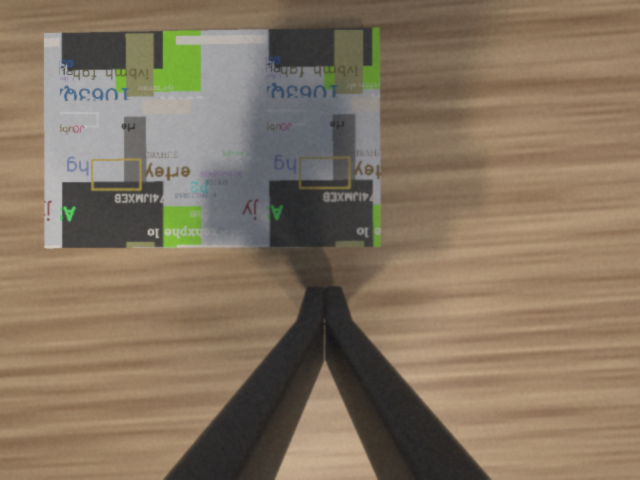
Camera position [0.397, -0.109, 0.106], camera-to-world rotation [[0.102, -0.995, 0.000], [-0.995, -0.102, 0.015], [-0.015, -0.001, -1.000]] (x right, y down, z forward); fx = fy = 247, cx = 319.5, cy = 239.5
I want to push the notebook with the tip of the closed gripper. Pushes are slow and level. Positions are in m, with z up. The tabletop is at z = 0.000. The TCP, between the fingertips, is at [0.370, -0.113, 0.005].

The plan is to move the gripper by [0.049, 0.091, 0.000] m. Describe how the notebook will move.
It slides, and turns clockwise by about 20° (seen from above).

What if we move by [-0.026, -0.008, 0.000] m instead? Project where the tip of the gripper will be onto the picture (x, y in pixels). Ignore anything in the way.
[337, 374]
